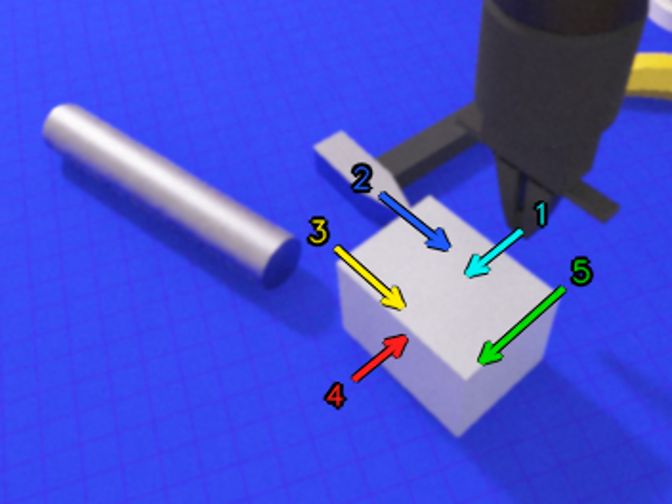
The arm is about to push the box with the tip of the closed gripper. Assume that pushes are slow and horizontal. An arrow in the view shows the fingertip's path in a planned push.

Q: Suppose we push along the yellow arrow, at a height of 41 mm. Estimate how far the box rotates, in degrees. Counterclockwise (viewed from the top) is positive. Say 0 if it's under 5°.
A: 17
